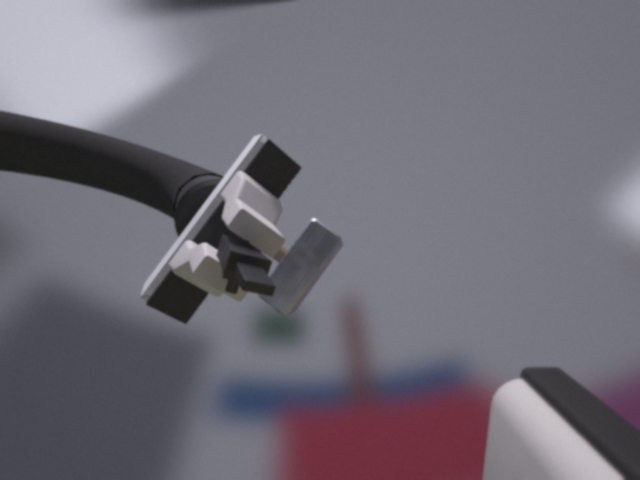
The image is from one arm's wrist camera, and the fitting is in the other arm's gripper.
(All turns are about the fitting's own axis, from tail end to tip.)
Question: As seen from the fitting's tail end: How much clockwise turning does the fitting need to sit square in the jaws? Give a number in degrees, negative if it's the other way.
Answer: -19.2
